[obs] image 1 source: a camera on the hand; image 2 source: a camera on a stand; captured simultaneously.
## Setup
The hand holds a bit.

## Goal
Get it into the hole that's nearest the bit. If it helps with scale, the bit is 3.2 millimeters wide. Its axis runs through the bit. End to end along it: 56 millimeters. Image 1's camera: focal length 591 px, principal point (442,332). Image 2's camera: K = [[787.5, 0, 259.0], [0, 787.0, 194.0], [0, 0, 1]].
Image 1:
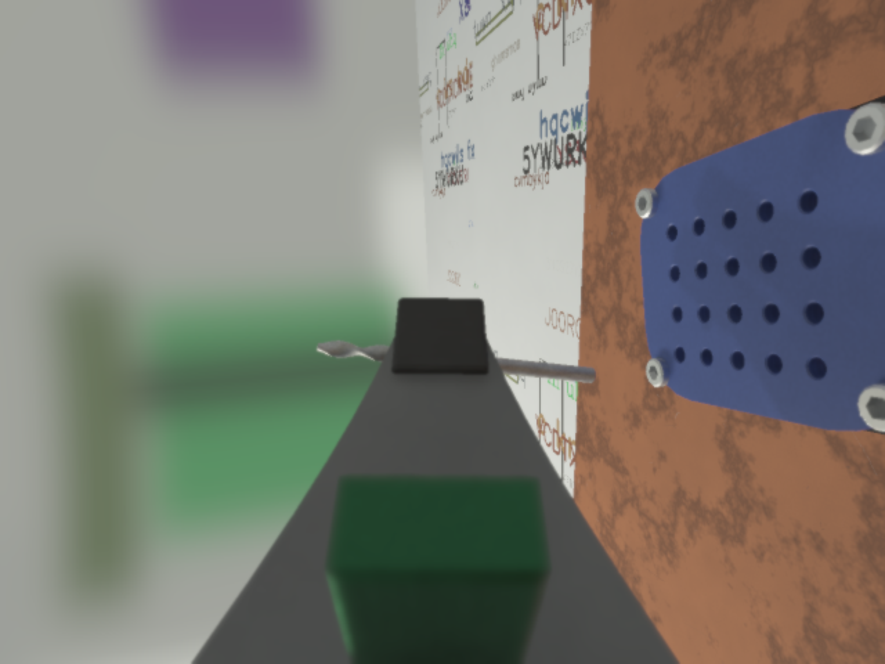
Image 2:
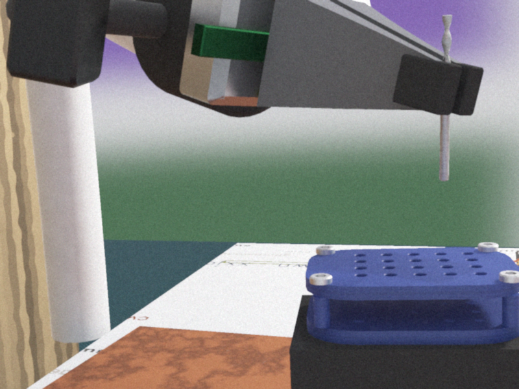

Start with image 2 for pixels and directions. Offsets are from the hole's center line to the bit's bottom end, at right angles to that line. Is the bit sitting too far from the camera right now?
Yes
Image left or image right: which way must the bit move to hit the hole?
Image left
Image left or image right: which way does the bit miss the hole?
Image right
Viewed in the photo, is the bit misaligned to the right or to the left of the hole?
Right
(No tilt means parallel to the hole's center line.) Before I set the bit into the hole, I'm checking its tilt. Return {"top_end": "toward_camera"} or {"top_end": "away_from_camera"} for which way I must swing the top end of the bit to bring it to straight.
{"top_end": "away_from_camera"}
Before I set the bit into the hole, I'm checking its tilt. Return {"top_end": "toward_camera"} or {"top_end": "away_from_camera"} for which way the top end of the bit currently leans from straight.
{"top_end": "toward_camera"}
